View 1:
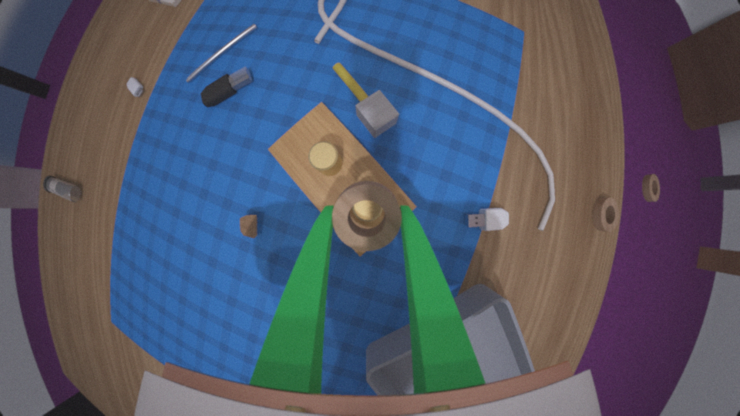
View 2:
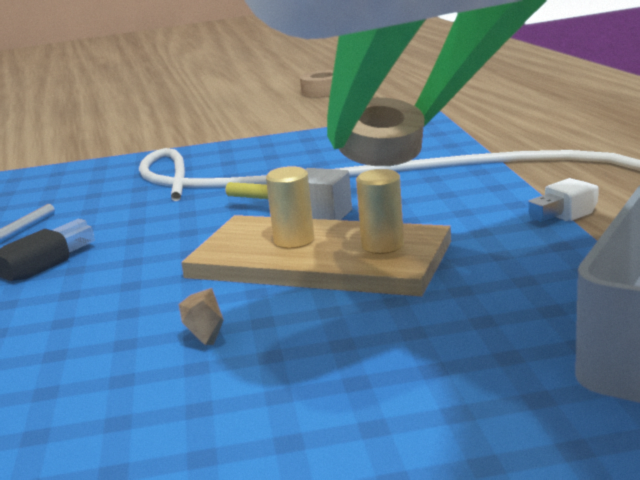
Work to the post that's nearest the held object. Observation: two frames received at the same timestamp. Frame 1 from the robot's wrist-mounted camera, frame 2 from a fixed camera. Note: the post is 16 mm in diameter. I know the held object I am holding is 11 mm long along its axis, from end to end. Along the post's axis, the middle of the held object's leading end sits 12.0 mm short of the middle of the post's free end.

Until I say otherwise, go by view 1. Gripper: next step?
Tilt the held object's rear end 14° toward the top of the picture, pivoting on its leading end. Move the held object 2.8 mm toward the top of the picture. Then guide it straight on.
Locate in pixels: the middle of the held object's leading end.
(367, 212)
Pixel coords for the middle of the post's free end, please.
(367, 206)
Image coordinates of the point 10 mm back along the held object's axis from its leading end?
(366, 218)
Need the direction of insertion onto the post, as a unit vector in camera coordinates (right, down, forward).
[-0.01, 0.00, 1.00]
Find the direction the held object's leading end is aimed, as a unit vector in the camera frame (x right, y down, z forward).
[0.01, -0.25, 0.97]
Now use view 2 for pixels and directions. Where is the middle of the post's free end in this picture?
(377, 175)
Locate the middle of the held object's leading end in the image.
(379, 145)
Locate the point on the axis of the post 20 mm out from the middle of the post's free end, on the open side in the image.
(374, 121)
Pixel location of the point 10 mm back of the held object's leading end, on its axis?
(380, 120)
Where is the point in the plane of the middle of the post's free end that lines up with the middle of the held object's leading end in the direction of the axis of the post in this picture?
(381, 177)
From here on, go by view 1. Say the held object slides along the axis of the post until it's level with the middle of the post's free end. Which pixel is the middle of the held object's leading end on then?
(367, 211)
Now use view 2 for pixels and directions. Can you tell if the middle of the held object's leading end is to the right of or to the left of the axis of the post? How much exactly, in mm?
right, 1.2 mm
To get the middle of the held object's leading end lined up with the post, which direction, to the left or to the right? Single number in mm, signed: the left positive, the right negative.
+1.2
